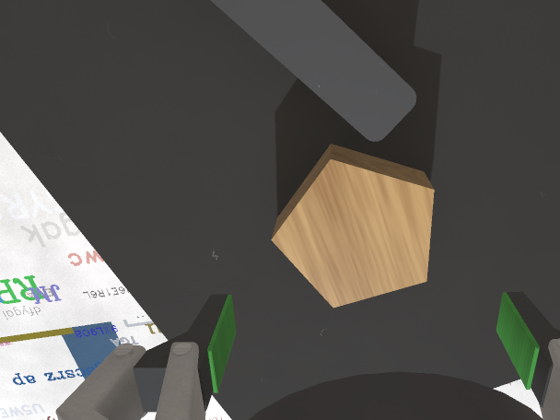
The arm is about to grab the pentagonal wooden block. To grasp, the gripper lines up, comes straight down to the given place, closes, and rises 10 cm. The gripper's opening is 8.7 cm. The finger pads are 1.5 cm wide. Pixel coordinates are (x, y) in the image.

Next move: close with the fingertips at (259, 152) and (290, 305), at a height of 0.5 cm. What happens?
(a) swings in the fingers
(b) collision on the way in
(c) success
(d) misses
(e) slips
e
